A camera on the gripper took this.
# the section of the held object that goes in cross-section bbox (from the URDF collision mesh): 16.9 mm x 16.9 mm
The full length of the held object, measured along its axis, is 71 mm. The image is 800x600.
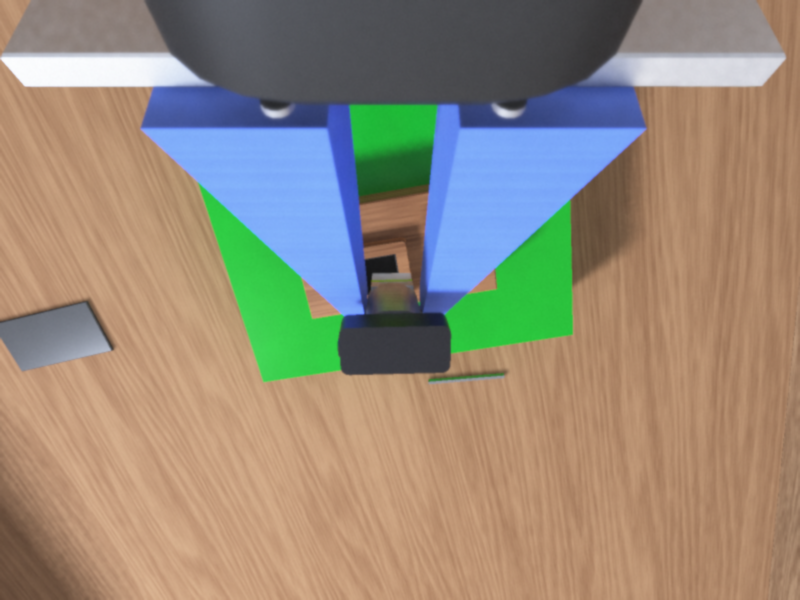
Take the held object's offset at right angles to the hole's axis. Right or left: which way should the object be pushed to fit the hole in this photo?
It should be pushed to the left.
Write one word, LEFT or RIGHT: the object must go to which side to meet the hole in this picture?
LEFT
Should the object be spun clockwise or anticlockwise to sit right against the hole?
anticlockwise
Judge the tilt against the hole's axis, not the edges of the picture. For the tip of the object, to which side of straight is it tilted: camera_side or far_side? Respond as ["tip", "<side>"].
["tip", "far_side"]
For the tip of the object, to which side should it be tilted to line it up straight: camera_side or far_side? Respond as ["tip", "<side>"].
["tip", "camera_side"]
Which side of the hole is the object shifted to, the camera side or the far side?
The far side, 1.1 mm.
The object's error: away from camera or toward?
Away from the camera.
